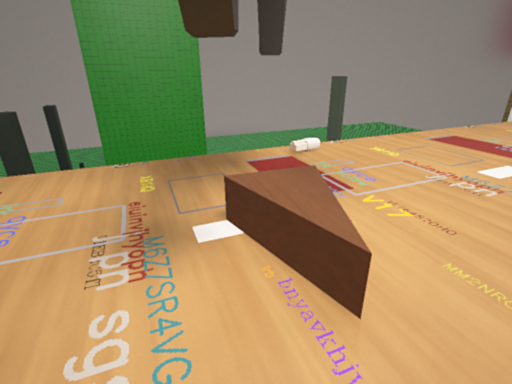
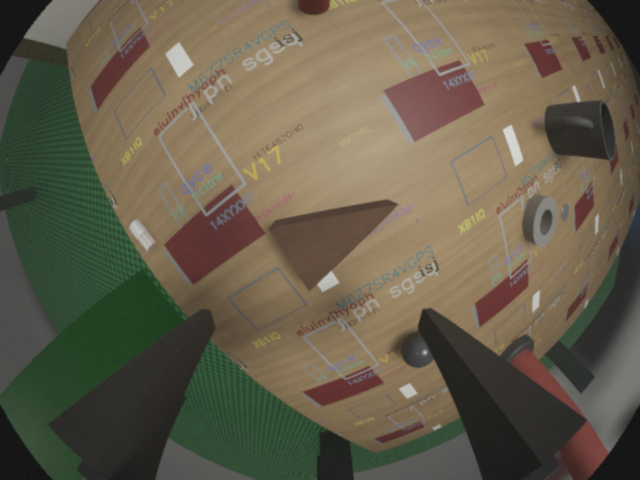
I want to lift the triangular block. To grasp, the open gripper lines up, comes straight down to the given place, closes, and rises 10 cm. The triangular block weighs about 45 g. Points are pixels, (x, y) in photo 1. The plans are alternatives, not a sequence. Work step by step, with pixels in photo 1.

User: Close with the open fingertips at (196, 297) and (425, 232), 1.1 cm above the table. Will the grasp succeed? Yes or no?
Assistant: Way in: clear.
The fingers overlap it by 1.7 cm from their tips.
Width at the pads: 1.8 cm
Once gripped, the pads press on it about 20° from head-on.
Weight: about 45 g
Center of mass: (292, 213), 3.8 cm horizontally from the middle of where it's gripped
The pads can hold that.
Answer: Yes

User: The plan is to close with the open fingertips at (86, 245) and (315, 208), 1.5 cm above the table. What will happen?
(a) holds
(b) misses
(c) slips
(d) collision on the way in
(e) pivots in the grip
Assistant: Way in: a finger hits the triangular block at (316, 181).
Answer: d

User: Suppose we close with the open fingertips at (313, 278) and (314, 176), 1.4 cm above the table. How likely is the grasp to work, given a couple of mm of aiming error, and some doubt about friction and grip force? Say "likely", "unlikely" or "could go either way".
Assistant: Way in: clear.
The fingers overlap it by 1.4 cm from their tips.
Width at the pads: 7.8 cm
Once gripped, the pads press on it about 10° from head-on.
Weight: about 45 g
Center of mass: (292, 213), 1.2 cm horizontally from the middle of where it's gripped
The pads can hold that.
Answer: likely

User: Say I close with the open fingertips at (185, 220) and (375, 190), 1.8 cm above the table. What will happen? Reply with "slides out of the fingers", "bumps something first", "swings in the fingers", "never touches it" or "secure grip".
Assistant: Way in: clear.
The fingers overlap it by 1.1 cm from their tips.
Width at the pads: 4.5 cm
Once gripped, the pads press on it about 20° from head-on.
Weight: about 45 g
Center of mass: (292, 213), 0.4 cm horizontally from the middle of where it's gripped
The pads can hold that.
Answer: secure grip

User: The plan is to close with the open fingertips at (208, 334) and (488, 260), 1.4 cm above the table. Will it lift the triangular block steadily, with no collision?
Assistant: Way in: clear.
The fingers overlap it by 1.4 cm from their tips.
Width at the pads: 0.2 cm
Once gripped, the pads press on it about 20° from head-on.
Weight: about 45 g
Center of mass: (292, 213), 5.8 cm horizontally from the middle of where it's gripped
The pads can hold that.
Answer: Yes

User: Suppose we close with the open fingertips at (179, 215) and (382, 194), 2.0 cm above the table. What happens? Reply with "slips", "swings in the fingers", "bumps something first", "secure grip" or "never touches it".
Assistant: Way in: clear.
The fingers overlap it by 0.9 cm from their tips.
Width at the pads: 4.3 cm
Once gripped, the pads press on it about 20° from head-on.
Weight: about 45 g
Center of mass: (292, 213), 0.1 cm horizontally from the middle of where it's gripped
The pads can hold that.
Answer: secure grip

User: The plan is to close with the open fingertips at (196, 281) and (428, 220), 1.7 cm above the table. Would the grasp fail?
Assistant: Way in: clear.
The fingers overlap it by 1.1 cm from their tips.
Width at the pads: 1.8 cm
Once gripped, the pads press on it about 20° from head-on.
Weight: about 45 g
Center of mass: (292, 213), 3.8 cm horizontally from the middle of where it's gripped
The pads can hold that.
Answer: No
